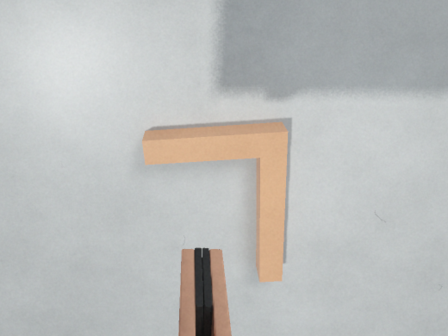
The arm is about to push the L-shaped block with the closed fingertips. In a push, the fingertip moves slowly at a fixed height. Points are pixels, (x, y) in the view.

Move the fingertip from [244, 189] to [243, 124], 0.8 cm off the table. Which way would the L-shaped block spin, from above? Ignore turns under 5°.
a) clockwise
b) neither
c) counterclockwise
b
